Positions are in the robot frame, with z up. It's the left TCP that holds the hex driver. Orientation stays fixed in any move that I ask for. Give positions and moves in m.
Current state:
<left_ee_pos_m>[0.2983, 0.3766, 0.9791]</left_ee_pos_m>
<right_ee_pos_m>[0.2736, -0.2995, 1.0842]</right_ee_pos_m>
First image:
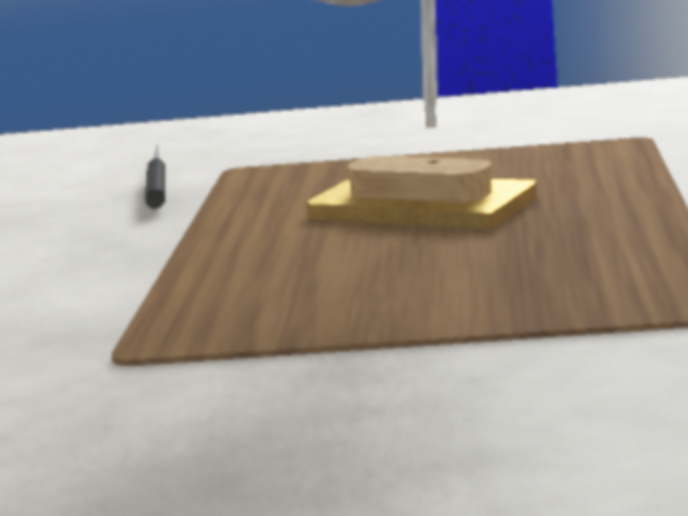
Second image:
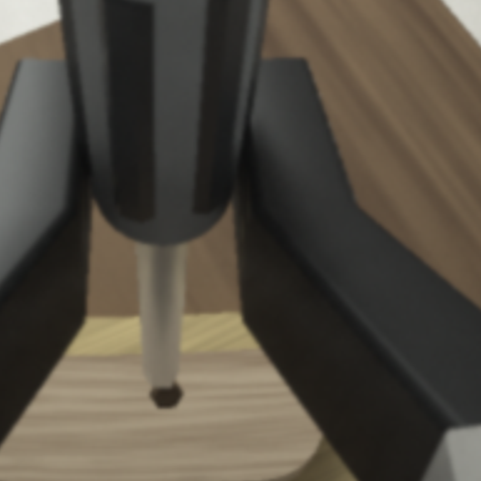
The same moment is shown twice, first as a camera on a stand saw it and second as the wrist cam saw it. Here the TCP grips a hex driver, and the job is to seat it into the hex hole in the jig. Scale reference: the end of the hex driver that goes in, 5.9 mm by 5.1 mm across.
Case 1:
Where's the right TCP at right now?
[0.2736, -0.2995, 1.0842]

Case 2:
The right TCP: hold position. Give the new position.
[0.2736, -0.2995, 1.0842]
